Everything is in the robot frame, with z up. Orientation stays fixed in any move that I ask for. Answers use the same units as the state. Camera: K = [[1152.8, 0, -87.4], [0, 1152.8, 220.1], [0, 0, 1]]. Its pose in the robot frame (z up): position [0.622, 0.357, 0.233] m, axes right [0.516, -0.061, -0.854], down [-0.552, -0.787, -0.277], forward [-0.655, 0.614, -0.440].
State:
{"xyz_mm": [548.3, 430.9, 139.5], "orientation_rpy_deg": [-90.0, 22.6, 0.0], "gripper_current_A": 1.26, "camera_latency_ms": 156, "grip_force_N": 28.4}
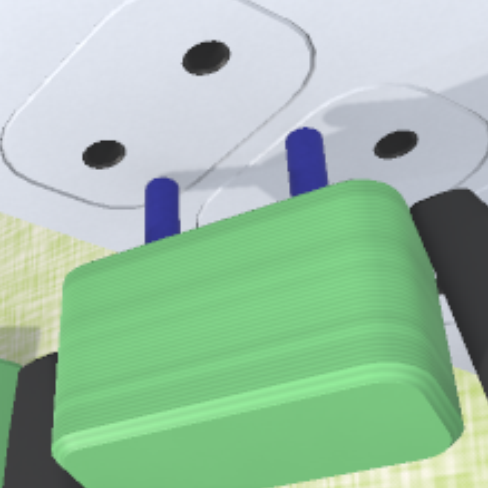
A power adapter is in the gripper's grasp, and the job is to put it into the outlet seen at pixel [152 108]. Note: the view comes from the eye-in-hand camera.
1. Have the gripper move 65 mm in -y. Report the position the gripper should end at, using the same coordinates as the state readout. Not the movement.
[548.3, 365.9, 139.5]
